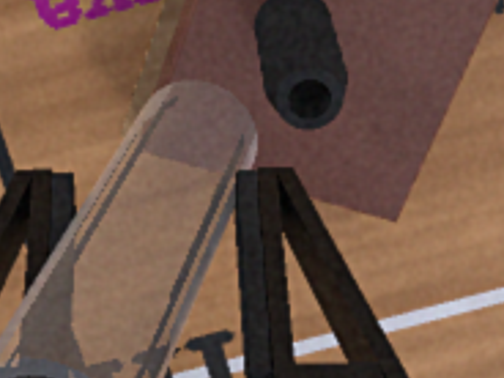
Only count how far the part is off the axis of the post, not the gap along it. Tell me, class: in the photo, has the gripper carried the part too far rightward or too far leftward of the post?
It has carried it too far leftward.

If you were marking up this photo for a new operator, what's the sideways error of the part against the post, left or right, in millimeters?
Left, 11.8 mm

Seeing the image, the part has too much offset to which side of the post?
The left

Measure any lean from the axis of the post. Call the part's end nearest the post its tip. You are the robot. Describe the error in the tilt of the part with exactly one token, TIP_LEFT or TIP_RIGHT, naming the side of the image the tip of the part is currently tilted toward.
TIP_RIGHT

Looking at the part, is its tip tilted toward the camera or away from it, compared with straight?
away
